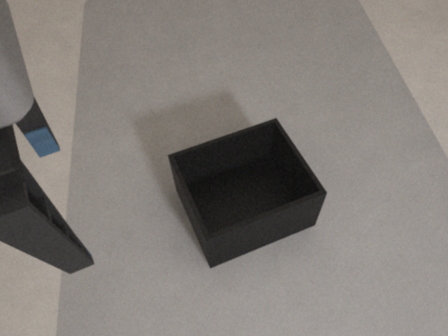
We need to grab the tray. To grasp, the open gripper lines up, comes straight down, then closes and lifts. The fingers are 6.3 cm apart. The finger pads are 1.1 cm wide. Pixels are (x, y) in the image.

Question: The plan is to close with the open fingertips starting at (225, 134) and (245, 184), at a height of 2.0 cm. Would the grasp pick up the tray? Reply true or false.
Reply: true
